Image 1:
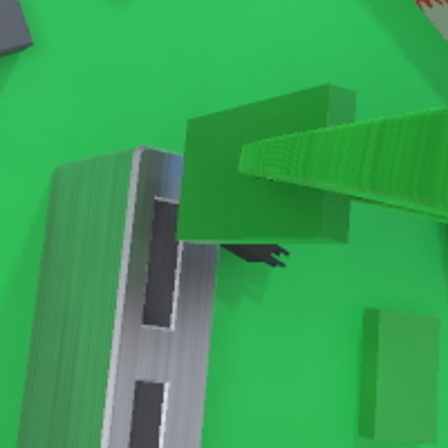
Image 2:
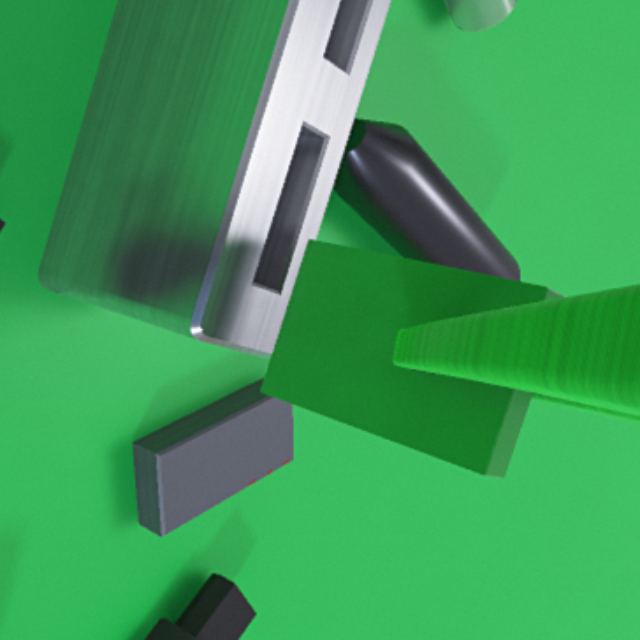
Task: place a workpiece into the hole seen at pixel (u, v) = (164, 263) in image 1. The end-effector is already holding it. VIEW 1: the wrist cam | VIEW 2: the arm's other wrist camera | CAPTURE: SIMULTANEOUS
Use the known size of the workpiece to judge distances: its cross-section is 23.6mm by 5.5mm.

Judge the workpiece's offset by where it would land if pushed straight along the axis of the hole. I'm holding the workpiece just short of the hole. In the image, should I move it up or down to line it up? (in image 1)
down
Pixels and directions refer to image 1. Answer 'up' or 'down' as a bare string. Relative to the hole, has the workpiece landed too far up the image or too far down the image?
up
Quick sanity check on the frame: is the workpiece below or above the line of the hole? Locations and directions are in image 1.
Above
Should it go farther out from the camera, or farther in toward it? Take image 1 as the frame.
Farther in toward the camera, 3.4 mm.
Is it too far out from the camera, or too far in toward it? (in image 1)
Too far out from the camera, 3.4 mm.
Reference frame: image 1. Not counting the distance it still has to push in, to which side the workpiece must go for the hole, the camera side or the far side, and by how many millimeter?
To the camera side, 3.4 mm.
